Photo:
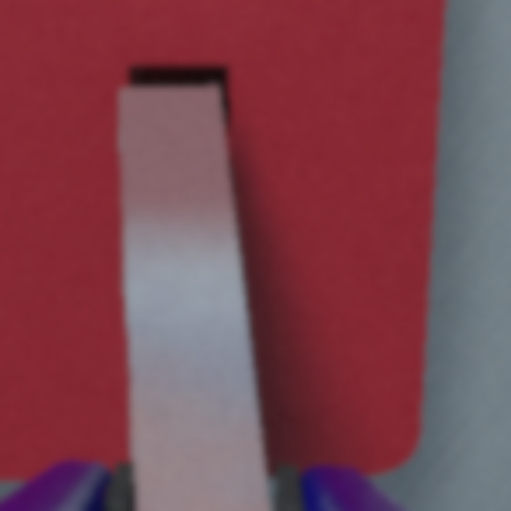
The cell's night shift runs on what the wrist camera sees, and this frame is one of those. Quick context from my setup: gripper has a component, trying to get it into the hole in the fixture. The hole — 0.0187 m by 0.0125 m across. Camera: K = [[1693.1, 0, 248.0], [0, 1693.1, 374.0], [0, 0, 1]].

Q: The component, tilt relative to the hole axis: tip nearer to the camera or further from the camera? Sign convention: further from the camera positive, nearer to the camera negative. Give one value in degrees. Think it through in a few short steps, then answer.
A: If it were straight, the component would be seen about 30° from end-on
It's seen about 36° from end-on
Its tail end leans 36 - 30 = 6° further from the camera, so its tip points nearer to the camera
Final answer: -6
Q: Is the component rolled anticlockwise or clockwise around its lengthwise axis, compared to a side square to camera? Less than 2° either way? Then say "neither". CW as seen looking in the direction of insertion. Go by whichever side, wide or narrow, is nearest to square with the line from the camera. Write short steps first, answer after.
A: Across its tip, its midline runs from [119, 150] to [217, 148]
Square to the camera, that would run from [119, 153] to [217, 145]
So it's rolled about 4° clockwise
Final answer: Clockwise
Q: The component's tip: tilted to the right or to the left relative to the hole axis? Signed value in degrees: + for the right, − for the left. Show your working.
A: Tip at [168, 149]
50 mm back along its center line: [191, 437]
If it were straight, that would be at [150, 401]
The difference has a component of 43.9 px to the right
At about 9.84 px/mm, that's 43.9 / 9.84 = 4.5 mm
Its tail end leans asin(4.5 / 50) = 5° that way, so its tip points to the left
Final answer: -5
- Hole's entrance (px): [181, 131]
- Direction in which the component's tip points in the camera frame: [-0.08, -0.69, 0.72]
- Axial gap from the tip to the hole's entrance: 5.1 mm
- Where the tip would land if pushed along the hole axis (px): [170, 129]
